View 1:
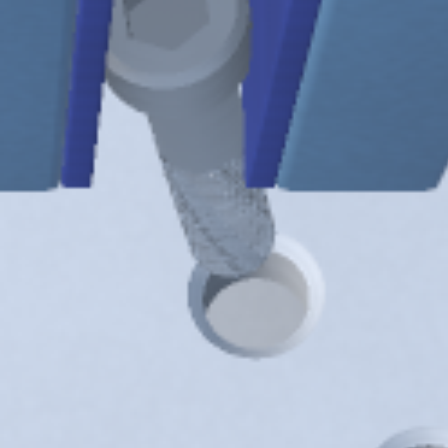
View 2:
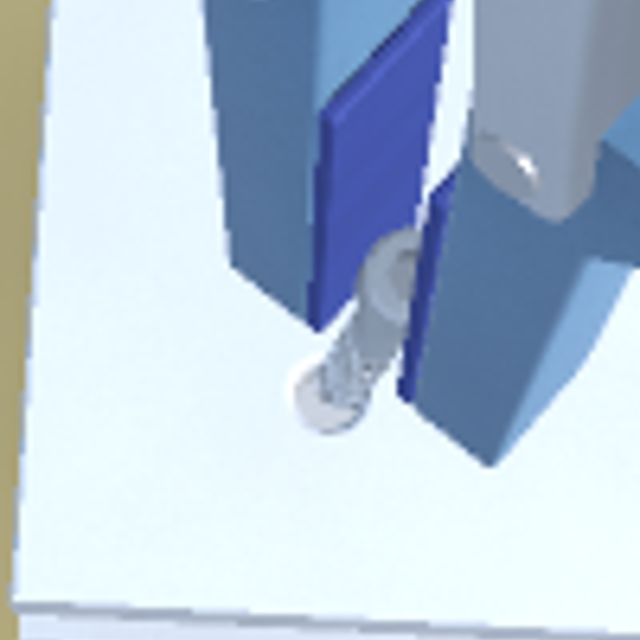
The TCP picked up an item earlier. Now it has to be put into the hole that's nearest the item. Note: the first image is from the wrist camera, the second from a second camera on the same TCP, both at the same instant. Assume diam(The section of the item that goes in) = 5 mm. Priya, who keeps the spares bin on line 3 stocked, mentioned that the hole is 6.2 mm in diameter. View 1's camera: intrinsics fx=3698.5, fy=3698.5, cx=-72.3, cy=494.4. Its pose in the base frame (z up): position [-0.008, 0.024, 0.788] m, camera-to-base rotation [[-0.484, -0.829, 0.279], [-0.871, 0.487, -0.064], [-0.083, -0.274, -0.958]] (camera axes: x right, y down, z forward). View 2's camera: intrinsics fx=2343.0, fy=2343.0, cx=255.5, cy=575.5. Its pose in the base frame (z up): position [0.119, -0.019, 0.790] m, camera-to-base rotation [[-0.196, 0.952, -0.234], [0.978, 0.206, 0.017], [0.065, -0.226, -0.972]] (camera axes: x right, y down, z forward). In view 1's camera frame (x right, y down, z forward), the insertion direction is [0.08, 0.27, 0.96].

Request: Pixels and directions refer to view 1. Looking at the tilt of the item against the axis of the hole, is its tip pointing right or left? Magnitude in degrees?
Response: right, 5°
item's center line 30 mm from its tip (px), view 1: (171, 27)
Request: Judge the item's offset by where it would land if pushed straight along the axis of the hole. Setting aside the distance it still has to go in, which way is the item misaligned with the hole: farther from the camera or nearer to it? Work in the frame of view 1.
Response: Farther
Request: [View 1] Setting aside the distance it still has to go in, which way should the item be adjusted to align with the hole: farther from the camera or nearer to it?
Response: Nearer
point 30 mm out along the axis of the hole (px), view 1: (257, 96)
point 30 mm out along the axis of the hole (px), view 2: (363, 278)
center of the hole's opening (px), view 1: (256, 293)
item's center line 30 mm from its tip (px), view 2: (409, 284)
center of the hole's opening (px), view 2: (327, 392)
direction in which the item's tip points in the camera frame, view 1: [0.17, 0.27, 0.95]
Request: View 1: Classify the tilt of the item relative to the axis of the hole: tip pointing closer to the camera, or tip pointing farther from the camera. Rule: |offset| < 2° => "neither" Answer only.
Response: neither
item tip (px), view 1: (232, 237)
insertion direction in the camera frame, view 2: [-0.06, 0.23, 0.97]
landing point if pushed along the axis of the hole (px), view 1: (232, 281)
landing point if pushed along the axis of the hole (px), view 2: (333, 408)
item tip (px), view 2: (341, 382)
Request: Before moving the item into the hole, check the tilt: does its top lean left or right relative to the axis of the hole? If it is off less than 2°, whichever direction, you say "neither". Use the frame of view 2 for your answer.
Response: right
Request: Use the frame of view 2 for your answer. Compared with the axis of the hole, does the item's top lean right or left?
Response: right
